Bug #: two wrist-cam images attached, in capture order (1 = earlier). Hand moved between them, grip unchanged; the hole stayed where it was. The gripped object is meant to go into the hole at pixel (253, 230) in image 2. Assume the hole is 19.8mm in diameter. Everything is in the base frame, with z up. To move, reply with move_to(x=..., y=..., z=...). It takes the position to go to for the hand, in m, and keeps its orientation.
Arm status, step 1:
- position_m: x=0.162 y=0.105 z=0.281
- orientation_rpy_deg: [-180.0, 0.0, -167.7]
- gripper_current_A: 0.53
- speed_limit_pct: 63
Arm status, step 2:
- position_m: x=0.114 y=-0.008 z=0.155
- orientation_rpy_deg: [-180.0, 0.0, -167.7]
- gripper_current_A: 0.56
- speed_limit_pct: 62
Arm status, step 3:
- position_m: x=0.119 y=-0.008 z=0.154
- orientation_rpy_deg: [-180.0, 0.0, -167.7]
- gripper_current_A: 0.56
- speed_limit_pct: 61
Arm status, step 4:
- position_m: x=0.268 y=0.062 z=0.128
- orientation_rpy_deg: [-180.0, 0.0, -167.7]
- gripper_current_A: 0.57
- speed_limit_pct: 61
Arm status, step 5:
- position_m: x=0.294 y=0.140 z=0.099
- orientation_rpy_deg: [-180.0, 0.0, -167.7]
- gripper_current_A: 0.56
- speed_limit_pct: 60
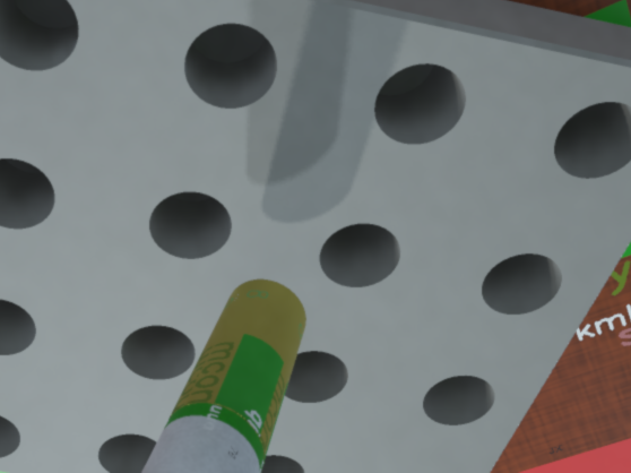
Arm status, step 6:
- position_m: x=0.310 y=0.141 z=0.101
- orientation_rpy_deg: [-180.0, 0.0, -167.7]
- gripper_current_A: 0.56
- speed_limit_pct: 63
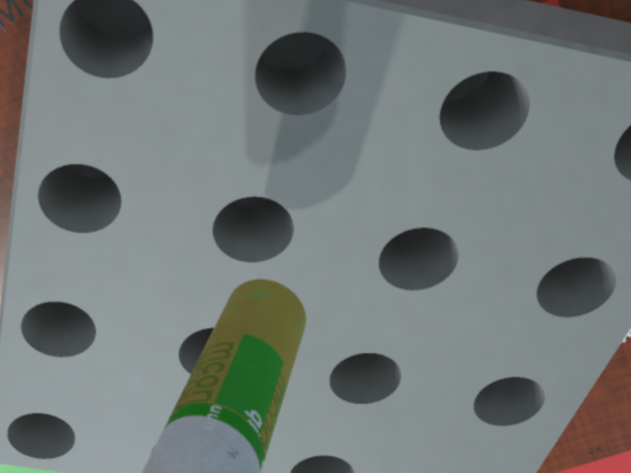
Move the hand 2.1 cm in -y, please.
move_to(x=0.310, y=0.120, z=0.101)

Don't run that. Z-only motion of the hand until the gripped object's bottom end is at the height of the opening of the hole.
move_to(x=0.310, y=0.141, z=0.082)

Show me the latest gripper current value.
0.56 A

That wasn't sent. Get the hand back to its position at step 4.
move_to(x=0.268, y=0.062, z=0.128)
